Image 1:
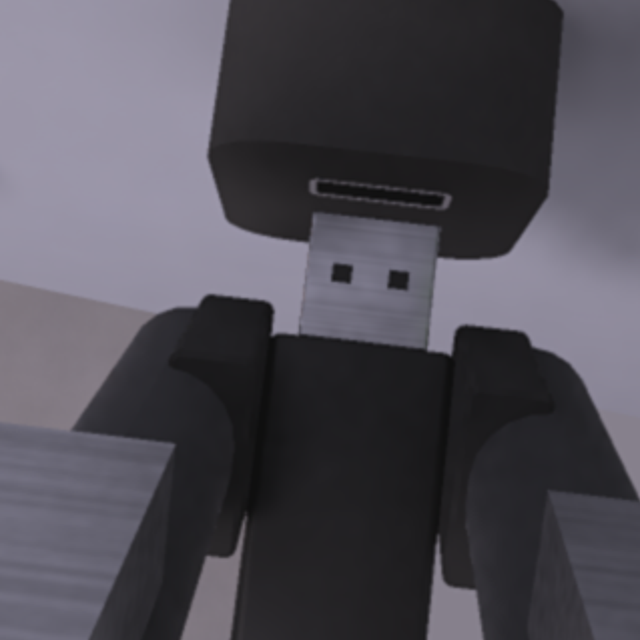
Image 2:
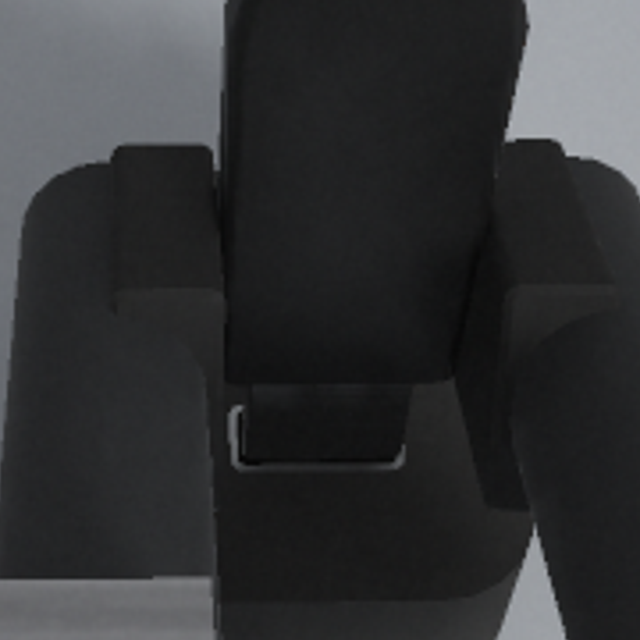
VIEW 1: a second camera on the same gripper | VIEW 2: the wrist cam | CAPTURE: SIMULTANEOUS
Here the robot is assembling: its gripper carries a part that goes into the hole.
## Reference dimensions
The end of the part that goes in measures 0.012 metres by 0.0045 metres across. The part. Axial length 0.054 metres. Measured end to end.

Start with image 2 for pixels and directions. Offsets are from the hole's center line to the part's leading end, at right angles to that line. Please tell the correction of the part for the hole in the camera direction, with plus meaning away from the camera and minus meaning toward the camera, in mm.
+1.5 mm

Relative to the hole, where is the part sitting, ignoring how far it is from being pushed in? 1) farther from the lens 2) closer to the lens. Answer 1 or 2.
2

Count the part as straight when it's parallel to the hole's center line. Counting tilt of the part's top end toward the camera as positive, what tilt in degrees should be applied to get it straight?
2°

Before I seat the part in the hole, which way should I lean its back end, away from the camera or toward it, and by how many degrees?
Toward the camera, by 2 degrees.
